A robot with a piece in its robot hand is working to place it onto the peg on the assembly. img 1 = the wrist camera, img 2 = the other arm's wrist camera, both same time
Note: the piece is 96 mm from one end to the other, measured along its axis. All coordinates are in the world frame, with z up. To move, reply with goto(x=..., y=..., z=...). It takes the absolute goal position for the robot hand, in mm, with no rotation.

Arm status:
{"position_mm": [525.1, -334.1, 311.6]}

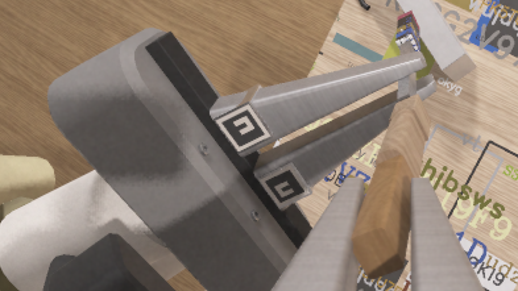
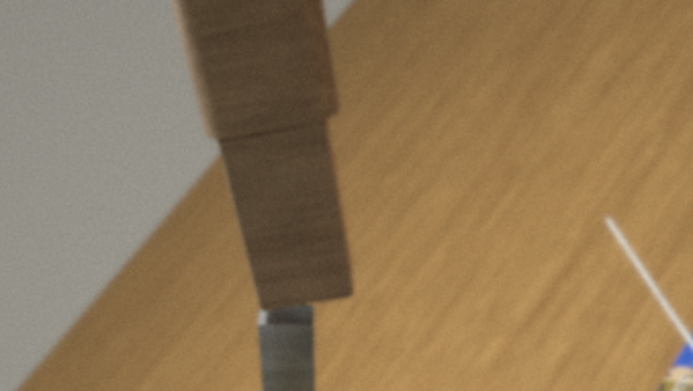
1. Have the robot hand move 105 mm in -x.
goto(x=420.1, y=-334.1, z=311.6)
